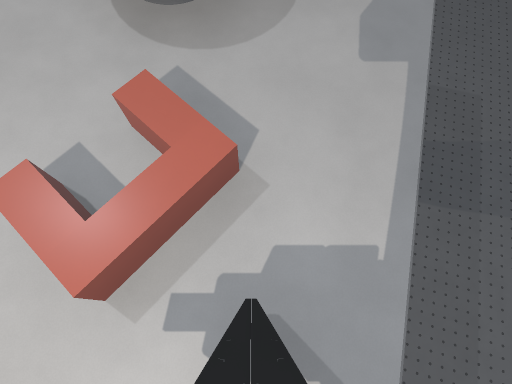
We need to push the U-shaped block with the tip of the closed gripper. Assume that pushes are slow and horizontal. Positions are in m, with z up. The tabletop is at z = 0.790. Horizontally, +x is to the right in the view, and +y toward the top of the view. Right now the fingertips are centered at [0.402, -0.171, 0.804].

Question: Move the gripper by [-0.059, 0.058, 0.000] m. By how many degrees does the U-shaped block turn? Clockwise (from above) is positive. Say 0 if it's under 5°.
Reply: 0

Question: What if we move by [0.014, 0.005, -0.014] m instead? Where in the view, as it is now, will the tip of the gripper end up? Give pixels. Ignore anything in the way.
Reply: [279, 300]

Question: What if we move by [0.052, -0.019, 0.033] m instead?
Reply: [396, 364]

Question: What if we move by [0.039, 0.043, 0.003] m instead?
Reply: [327, 218]
